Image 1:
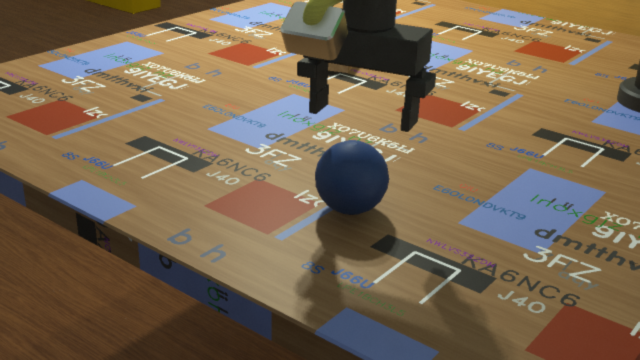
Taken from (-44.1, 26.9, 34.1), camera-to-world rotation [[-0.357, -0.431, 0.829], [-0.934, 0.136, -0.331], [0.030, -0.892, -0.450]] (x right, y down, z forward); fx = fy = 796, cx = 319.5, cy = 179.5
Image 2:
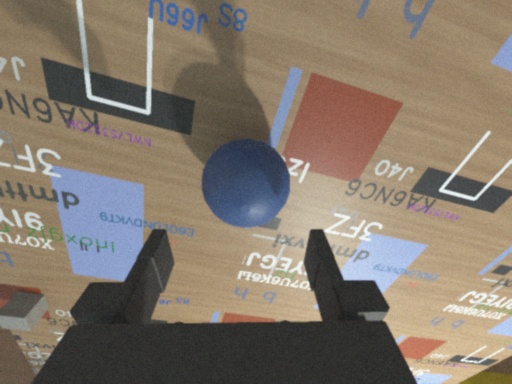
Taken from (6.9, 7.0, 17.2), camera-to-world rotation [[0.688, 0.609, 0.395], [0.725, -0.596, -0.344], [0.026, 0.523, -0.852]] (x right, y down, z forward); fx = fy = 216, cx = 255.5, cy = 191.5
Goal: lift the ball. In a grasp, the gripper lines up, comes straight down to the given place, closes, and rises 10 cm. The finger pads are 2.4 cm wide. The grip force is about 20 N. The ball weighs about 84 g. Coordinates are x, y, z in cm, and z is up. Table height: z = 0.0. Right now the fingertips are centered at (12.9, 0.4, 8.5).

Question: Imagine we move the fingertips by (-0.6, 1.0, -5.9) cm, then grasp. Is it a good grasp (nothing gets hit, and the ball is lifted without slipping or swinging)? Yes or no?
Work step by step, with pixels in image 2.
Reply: Open fingertips: (196, 178) and (294, 179)
Their height above the table: 2.6 cm
Way in: clear.
The fingers overlap it by 3.8 cm from their tips.
Width at the pads: 6.4 cm
Once gripped, the pads press on it head-on.
Weight: about 84 g
Center of mass: (246, 183), 0.1 cm horizontally from the middle of where it's gripped
The pads can hold that.
Answer: Yes

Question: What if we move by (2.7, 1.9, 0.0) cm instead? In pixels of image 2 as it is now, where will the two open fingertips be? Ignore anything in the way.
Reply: (230, 253) and (360, 253)

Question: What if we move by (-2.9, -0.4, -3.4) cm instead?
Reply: (145, 187) and (262, 187)

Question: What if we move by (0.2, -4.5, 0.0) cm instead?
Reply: (131, 285) and (251, 284)
